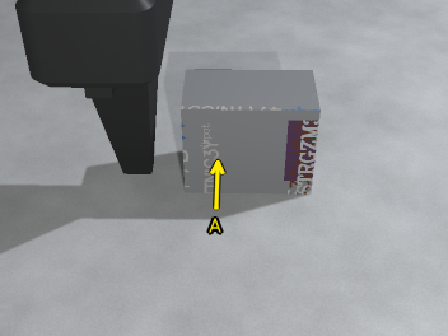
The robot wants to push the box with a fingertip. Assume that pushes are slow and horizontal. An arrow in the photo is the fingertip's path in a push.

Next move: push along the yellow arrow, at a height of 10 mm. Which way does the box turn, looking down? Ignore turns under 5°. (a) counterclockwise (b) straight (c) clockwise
c

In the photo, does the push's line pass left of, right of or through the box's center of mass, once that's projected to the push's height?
Left of it

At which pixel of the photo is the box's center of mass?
(248, 131)

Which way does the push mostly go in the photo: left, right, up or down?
up

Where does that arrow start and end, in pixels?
From (216, 207) to (217, 162)
